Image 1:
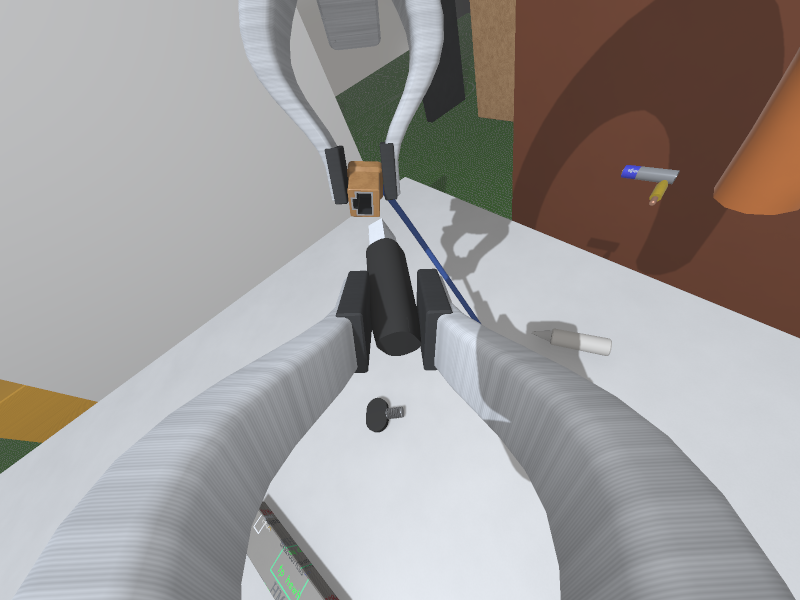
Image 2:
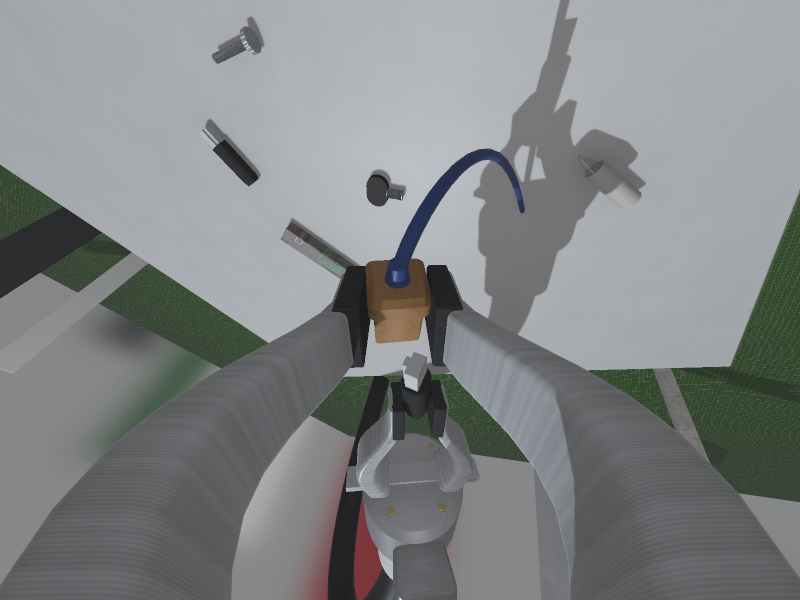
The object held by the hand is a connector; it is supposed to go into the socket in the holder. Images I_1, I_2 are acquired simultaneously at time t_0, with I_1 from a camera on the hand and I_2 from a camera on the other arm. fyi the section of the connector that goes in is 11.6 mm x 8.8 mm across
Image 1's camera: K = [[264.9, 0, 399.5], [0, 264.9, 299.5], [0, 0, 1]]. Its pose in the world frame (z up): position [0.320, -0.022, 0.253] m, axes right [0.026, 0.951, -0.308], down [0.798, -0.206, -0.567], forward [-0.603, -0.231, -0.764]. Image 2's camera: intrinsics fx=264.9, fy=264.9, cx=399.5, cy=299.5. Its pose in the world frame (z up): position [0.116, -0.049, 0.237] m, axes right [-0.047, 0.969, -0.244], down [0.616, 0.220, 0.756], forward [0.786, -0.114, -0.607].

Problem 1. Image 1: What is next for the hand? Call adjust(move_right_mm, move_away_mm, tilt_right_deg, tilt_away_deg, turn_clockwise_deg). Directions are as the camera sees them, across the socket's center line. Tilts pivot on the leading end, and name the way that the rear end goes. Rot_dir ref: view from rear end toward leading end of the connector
adjust(-8.7, 6.6, -5, 5, 32)
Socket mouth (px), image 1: [364, 204]
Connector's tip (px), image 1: [382, 231]
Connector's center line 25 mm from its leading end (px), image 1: [388, 271]
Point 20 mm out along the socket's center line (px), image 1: [362, 230]
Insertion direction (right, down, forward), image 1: [-0.04, -0.82, 0.57]
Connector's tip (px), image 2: [415, 364]
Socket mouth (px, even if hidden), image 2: [395, 322]
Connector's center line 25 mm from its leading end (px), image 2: [416, 386]
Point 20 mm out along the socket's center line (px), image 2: [394, 346]
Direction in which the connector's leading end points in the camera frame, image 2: [-0.06, -0.64, -0.76]
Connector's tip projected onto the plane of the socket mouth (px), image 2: [422, 335]
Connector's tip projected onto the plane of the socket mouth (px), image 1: [382, 193]
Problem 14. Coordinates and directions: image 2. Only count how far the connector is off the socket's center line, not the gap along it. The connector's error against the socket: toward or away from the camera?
Toward
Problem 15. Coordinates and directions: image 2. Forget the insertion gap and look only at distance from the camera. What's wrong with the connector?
Too close to the camera.
